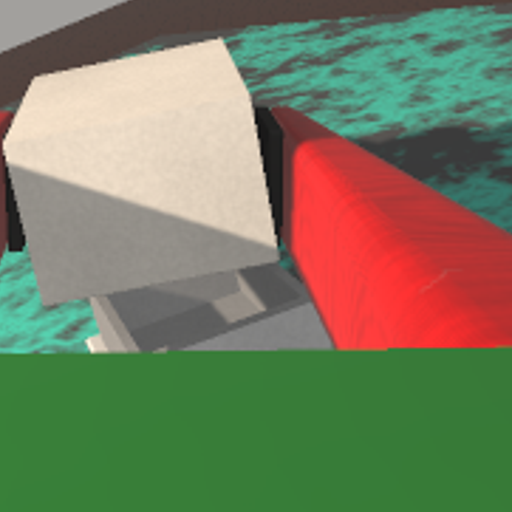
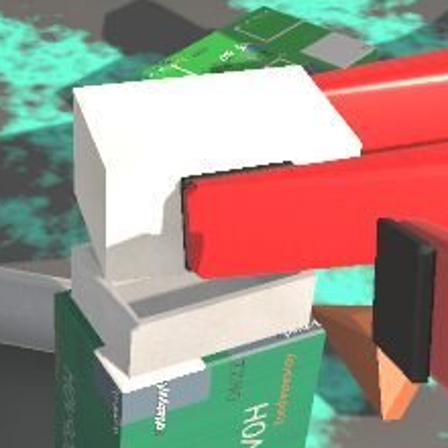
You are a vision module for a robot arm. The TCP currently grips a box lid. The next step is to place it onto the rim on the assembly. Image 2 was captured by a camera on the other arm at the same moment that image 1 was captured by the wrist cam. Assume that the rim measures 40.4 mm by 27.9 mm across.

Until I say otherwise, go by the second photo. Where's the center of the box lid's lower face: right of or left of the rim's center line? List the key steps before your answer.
Leading end at (203, 222), rim at (191, 260)
Gap along the axis ≈ 10.7 mm
Pushed straight on, it lands at (199, 266)
Its miss has a component of 8.4 px right
Scale that way ≈ 5.07 px/mm
Offset = 8.4 / 5.07 = 1.7 mm
Answer: Right
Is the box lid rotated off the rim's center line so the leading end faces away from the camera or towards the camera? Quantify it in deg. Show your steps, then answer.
If it were straight, the box lid would be seen about 55° from end-on
It's seen about 58° from end-on
Its top leans 58 - 55 = 3° away from the camera, so its leading end points towards the camera
Answer: Towards, 3°
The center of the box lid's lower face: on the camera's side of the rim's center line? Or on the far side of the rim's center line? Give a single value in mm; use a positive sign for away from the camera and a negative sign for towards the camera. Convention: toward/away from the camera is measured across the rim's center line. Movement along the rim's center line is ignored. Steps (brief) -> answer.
The second photo: leading end at (203, 222), rim at (191, 260)
The first photo: leading end at (156, 229), rim at (188, 284)
Let g be the gap along the axis, d the offset away from the second photo's camera, and s the offset to the right in the second photo
s ≈ 1.7 mm
In the second photo it looks 7.4 mm out along the axis: 0.8 g + 0.6 d = 7.4
In the first photo it looks -2.3 mm across the axis (right is positive): 0.93 d - 0.36 s = -2.3
Solving: g = 10.6 mm, d = -1.8 mm
Answer: -1.8
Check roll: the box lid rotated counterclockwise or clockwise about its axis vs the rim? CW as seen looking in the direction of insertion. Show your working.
Across its leading end, its midline runs from (89, 235) to (316, 210)
Matched to the rim, that would run from (98, 250) to (303, 196)
So it's rolled about 14° clockwise
Answer: Clockwise
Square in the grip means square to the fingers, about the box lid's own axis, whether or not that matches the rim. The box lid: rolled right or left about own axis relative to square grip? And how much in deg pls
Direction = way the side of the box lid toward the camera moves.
0°
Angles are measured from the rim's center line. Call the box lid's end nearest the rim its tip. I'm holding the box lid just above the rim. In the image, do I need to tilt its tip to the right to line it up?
No
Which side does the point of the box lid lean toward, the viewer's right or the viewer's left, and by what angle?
The viewer's right, 2°
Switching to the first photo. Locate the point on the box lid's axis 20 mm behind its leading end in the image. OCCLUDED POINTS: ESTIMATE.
(130, 105)
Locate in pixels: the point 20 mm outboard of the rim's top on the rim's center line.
(155, 168)
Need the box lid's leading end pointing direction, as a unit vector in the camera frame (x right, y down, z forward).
[0.21, 0.94, 0.28]
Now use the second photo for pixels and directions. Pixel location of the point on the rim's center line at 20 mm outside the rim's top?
(199, 176)
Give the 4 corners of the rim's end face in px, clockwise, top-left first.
(71, 246), (244, 201), (317, 274), (131, 328)
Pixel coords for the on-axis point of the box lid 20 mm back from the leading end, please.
(209, 130)
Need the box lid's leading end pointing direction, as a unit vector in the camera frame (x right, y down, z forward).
[0.04, 0.81, 0.59]
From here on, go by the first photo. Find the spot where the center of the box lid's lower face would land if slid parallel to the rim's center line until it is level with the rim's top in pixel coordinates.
(174, 290)
